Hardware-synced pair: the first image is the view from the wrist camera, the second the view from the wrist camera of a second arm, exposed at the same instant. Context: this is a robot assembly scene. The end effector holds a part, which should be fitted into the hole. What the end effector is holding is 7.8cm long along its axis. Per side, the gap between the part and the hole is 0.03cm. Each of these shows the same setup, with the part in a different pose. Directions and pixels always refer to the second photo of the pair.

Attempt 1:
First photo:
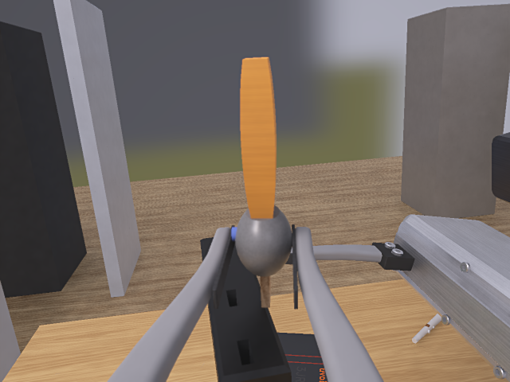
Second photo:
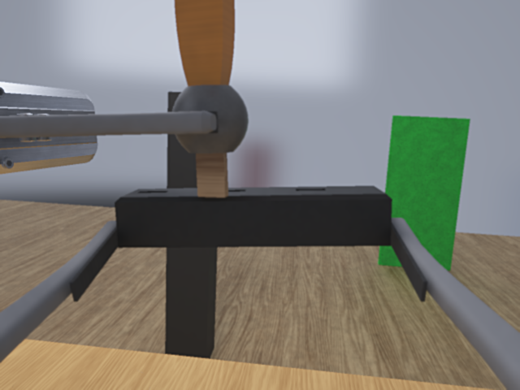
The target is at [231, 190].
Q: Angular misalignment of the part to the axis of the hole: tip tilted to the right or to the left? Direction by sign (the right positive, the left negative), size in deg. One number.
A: 0
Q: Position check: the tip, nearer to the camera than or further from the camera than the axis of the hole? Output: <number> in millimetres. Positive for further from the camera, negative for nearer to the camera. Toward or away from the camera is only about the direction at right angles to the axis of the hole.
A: -10.2
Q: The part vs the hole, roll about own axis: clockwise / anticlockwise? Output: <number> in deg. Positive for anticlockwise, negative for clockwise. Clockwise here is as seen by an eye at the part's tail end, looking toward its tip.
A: -15
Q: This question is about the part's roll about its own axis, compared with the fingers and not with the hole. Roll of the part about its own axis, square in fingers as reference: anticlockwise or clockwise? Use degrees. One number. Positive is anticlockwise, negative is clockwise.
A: 0

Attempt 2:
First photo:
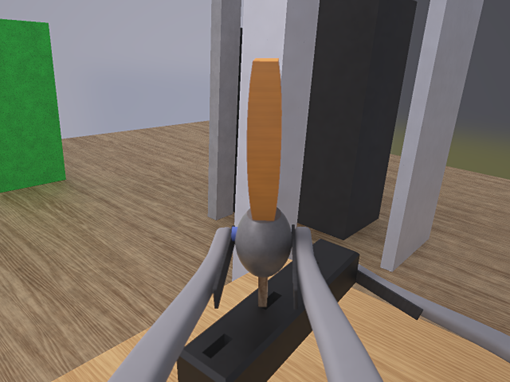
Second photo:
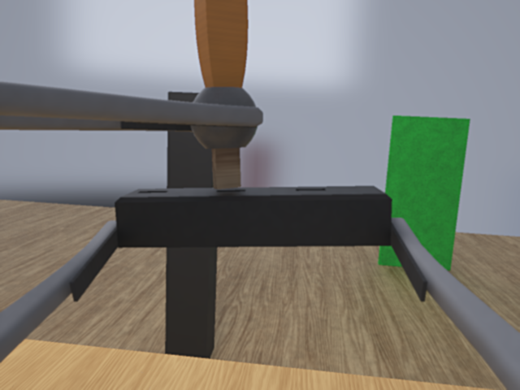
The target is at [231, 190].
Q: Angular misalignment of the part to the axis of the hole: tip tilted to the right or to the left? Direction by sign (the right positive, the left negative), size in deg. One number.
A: 0
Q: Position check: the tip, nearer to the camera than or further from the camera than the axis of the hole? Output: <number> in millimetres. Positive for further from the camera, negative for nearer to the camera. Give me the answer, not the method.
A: 2.1
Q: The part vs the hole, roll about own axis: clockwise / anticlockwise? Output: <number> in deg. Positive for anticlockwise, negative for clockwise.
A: 33
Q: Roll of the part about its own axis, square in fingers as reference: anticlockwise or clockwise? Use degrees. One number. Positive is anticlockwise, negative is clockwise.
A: 0

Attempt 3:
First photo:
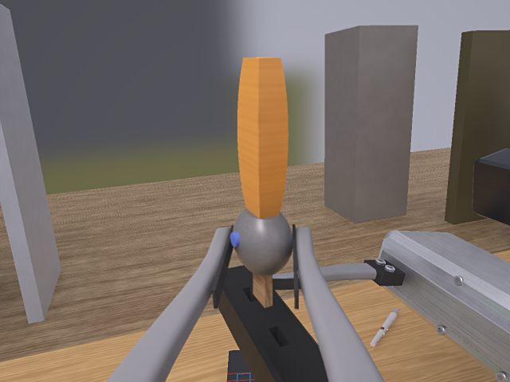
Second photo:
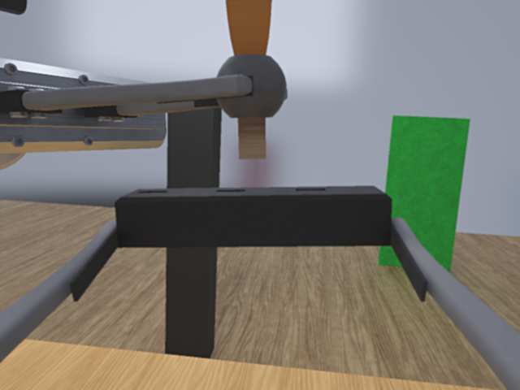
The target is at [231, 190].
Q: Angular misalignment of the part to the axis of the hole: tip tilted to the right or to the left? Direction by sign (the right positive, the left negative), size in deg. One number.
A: 0
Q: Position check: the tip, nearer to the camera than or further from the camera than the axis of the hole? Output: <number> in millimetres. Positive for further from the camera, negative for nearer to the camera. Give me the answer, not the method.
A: 2.1
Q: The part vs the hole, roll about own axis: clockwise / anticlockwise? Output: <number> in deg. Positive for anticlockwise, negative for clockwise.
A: 4
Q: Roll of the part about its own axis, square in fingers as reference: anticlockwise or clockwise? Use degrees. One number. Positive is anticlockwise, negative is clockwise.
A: 30

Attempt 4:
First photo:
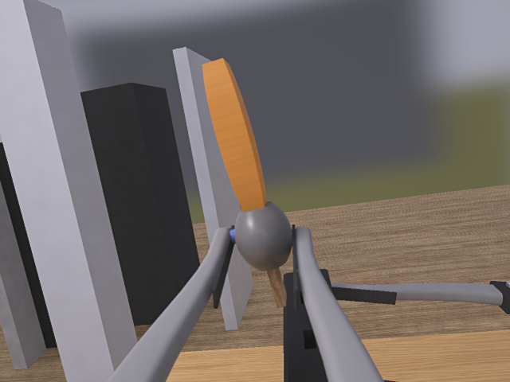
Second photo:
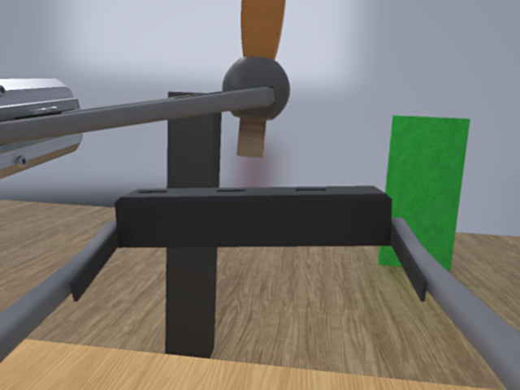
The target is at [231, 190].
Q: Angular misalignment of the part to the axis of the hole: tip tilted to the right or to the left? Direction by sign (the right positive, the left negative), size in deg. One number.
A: -7
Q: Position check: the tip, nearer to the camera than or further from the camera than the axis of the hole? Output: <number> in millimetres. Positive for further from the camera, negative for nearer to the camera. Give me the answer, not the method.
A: 6.5
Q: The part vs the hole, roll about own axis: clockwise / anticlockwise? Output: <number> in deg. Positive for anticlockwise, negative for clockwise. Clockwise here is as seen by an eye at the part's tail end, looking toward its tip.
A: -1
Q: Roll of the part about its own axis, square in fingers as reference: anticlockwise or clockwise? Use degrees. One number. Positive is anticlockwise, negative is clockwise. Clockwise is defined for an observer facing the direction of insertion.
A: -1

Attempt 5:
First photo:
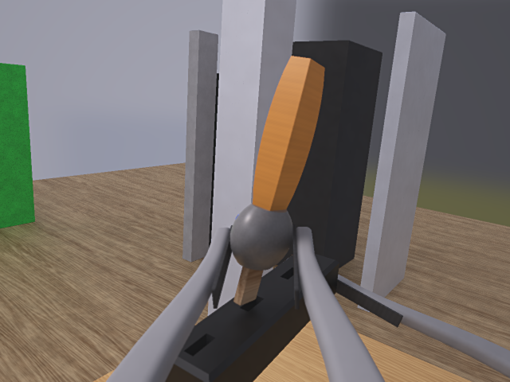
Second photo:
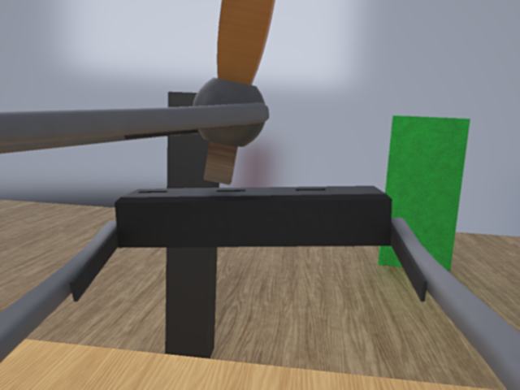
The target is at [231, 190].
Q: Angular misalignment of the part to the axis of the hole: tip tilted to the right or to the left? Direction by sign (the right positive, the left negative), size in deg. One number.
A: -12
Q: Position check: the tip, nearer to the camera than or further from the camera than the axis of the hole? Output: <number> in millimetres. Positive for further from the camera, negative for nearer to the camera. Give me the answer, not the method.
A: 0.7
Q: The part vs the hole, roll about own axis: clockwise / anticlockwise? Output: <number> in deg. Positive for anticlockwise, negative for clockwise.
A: -1
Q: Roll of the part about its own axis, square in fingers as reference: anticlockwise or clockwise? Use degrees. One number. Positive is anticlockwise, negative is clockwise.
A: -30

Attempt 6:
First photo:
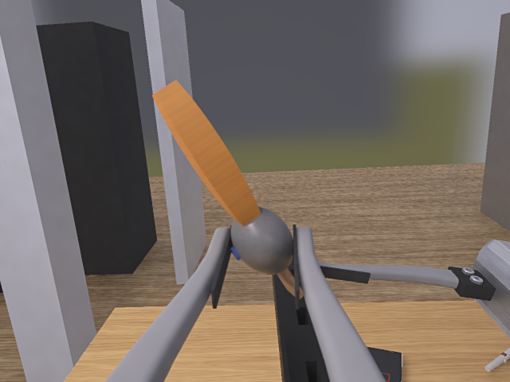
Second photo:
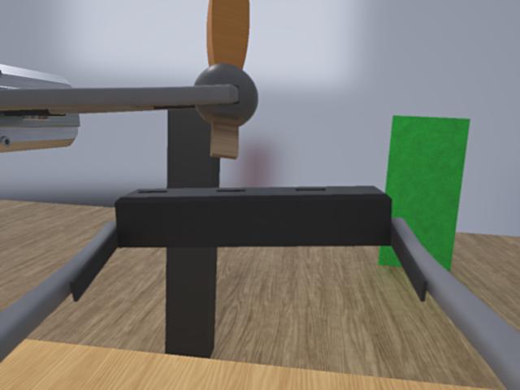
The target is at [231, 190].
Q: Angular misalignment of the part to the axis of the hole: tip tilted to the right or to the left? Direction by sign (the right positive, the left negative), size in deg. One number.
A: -3
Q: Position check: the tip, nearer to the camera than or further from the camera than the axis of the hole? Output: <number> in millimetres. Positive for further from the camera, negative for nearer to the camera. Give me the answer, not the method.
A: 2.5
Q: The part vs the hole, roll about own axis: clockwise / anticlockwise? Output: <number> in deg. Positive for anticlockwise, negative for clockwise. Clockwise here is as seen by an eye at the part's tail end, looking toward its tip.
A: 22
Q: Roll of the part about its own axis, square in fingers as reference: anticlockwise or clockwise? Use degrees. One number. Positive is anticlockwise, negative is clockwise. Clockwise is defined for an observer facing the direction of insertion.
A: 28
